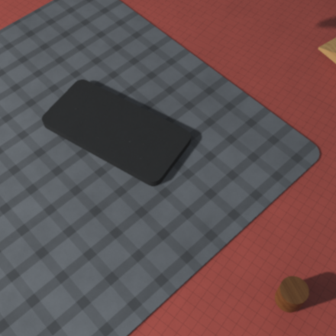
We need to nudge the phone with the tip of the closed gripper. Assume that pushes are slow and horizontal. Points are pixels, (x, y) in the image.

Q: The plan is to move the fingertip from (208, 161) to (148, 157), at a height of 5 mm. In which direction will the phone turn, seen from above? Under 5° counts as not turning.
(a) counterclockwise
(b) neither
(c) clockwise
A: c
